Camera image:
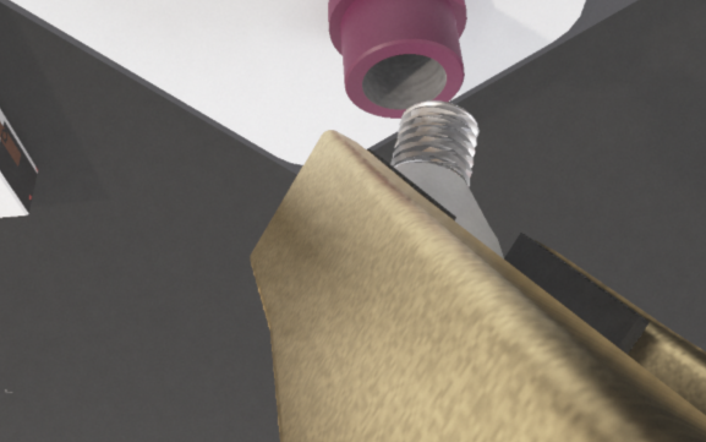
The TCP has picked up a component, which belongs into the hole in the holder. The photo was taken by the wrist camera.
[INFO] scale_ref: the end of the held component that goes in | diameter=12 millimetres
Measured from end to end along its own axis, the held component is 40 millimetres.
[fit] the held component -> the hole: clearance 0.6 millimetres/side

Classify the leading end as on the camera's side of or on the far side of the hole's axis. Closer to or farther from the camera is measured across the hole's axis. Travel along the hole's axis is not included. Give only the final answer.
far side
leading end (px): [439, 123]
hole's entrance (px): [404, 82]
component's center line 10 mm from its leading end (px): [429, 175]
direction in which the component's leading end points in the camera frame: [0.30, -0.80, 0.52]
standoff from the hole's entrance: 7.5 mm
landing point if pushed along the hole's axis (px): [434, 87]
